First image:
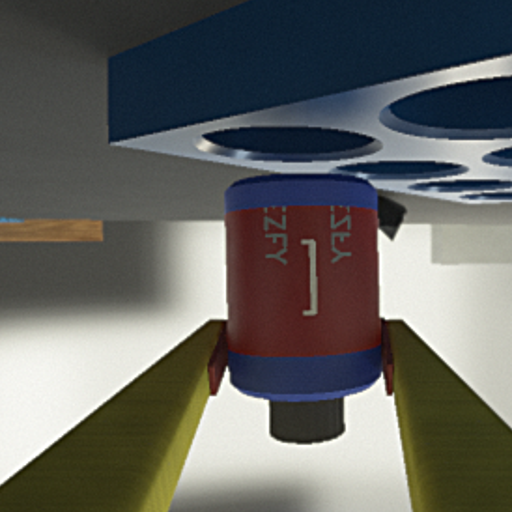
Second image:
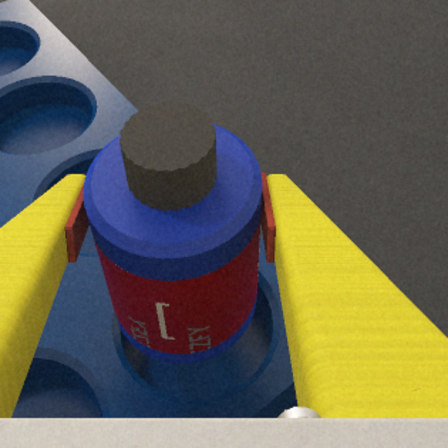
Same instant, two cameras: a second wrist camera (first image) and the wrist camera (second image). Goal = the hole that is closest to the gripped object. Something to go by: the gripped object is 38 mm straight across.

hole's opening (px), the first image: (289,147)
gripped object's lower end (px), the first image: (301,184)
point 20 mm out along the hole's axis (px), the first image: (290,227)
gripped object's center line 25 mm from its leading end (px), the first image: (303,284)
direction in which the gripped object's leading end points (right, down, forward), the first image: [-0.03, -1.00, 0.01]
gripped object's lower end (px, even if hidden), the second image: (185,296)
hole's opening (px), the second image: (196,316)
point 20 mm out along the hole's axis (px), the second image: (195,275)
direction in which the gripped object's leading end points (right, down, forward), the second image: [0.03, 0.73, 0.68]
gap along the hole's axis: 9.2 mm
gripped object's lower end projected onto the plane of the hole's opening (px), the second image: (186,314)
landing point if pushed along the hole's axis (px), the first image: (301,147)
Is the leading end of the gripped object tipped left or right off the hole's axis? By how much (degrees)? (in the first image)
left, 1 degree
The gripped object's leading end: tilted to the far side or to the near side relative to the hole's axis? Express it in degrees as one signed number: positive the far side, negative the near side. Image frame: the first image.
2
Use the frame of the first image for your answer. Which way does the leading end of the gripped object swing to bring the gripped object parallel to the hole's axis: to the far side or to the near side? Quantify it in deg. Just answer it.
near side, 2 degrees
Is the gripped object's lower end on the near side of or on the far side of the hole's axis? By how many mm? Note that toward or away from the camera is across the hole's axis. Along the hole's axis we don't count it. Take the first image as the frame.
far side, 0.5 mm
